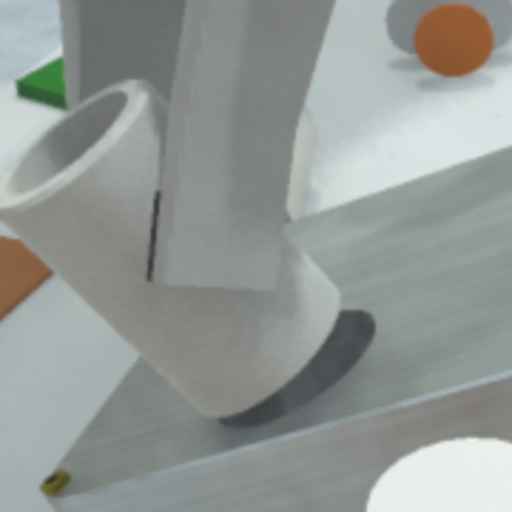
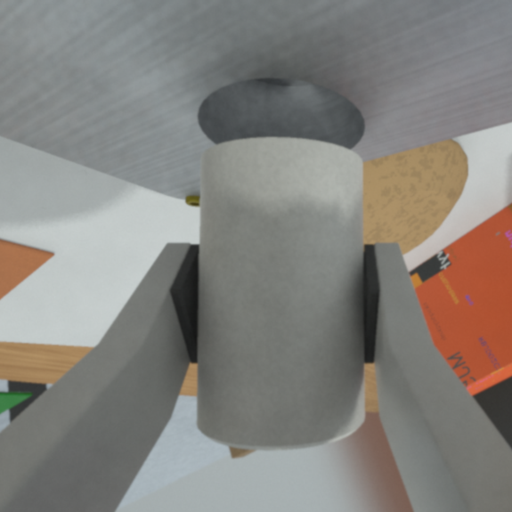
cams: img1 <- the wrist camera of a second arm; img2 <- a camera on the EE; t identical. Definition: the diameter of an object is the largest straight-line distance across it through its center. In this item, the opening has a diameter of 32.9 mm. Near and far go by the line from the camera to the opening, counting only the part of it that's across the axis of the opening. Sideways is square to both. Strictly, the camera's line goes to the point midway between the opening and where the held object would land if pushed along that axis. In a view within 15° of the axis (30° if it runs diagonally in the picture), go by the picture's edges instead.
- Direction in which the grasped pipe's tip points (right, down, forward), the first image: [0.51, 0.70, 0.49]
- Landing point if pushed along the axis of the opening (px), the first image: (286, 374)
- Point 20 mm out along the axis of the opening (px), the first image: (236, 279)
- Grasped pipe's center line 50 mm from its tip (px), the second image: (282, 416)
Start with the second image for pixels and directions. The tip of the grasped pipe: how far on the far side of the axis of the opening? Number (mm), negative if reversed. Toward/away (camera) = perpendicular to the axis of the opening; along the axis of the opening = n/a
2
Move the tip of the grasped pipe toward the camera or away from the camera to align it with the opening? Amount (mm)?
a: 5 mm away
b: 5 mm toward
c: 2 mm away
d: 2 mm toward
d
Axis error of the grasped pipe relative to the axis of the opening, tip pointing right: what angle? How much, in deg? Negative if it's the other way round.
-1
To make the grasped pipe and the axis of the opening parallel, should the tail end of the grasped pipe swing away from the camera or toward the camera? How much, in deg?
Toward, 9 deg
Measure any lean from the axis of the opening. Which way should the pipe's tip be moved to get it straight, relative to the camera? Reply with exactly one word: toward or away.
away
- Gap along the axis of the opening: 6 mm
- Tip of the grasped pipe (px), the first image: (267, 347)
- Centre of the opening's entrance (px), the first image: (295, 366)
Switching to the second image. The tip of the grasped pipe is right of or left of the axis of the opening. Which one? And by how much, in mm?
0 mm
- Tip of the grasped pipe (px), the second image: (283, 164)
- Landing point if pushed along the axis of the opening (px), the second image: (284, 134)
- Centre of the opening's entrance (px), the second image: (283, 129)
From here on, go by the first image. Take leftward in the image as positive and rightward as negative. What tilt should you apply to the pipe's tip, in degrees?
9°
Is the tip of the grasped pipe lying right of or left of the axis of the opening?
Left
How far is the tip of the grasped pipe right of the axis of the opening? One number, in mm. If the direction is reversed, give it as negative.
-2
